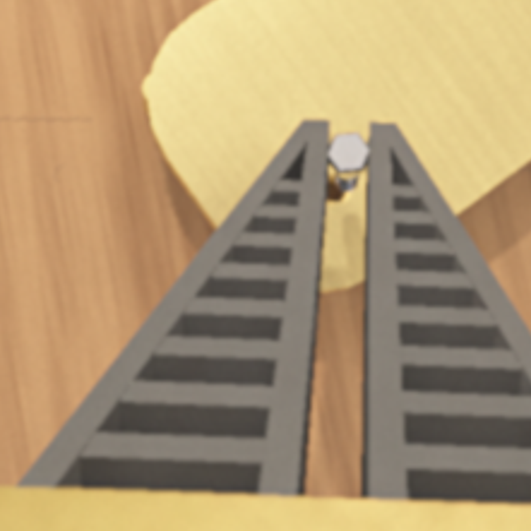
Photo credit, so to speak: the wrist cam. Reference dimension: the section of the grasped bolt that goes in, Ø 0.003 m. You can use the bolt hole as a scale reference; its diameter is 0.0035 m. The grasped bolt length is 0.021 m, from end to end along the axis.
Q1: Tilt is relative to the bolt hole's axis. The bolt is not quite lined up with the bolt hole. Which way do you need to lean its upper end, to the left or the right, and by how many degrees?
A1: To the right, 10°
